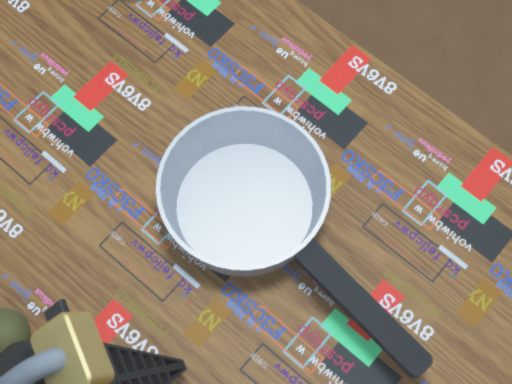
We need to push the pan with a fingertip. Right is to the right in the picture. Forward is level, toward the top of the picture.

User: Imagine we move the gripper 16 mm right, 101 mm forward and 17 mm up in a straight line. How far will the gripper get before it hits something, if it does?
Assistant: About 84 mm
